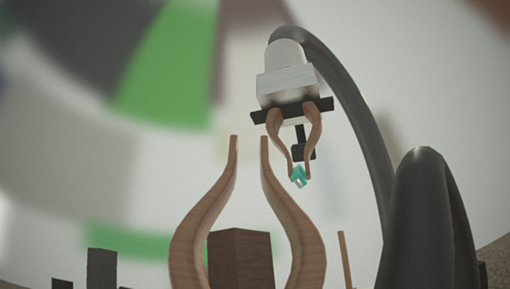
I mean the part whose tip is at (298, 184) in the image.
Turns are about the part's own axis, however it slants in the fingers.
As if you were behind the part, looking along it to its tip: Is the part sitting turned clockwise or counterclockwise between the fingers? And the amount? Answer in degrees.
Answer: clockwise, 27 degrees
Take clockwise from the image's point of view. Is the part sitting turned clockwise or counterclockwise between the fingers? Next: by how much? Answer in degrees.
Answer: counterclockwise, 27 degrees
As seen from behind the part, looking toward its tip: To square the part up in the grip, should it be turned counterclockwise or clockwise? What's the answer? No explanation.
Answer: counterclockwise
